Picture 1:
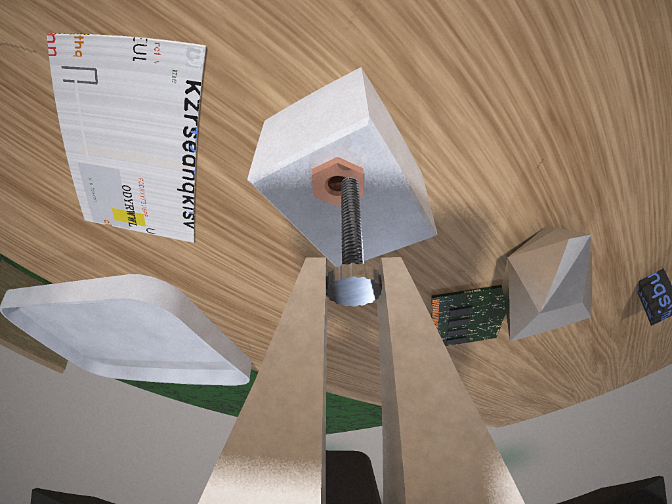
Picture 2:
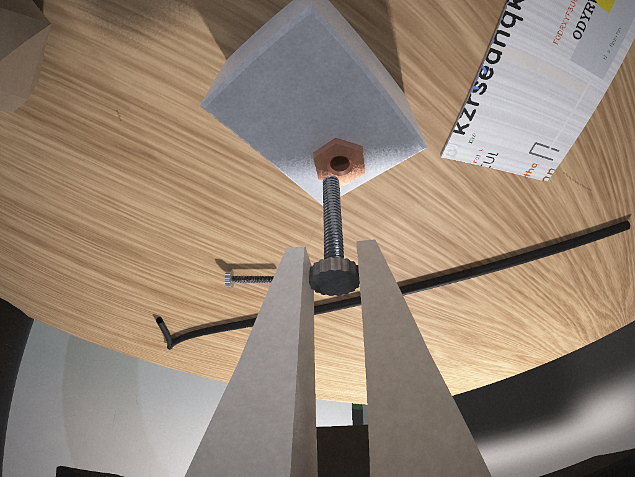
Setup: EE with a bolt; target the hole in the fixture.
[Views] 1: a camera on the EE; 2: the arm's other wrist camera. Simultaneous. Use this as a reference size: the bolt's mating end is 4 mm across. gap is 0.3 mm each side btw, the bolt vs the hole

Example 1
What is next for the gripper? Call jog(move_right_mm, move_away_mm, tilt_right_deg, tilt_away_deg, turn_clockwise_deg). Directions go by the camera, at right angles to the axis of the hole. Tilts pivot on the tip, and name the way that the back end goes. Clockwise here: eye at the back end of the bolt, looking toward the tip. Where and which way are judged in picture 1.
jog(-2.6, 2.5, 0, 0, 0)
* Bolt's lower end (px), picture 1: (349, 183)
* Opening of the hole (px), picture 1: (337, 185)
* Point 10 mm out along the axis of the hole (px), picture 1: (338, 217)
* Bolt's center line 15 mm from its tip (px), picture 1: (351, 235)
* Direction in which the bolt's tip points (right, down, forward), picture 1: [0.00, -0.79, 0.62]
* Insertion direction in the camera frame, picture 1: [0.00, -0.79, 0.62]
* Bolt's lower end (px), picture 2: (331, 181)
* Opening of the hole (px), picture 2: (340, 165)
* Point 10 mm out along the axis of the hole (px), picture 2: (342, 195)
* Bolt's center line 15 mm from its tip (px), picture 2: (332, 230)
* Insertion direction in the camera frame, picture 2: [0.00, -0.79, 0.62]
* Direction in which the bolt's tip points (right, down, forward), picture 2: [0.00, -0.79, 0.62]
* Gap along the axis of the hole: 2.2 mm
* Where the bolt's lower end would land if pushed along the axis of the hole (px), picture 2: (330, 175)
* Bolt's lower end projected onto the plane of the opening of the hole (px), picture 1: (349, 177)
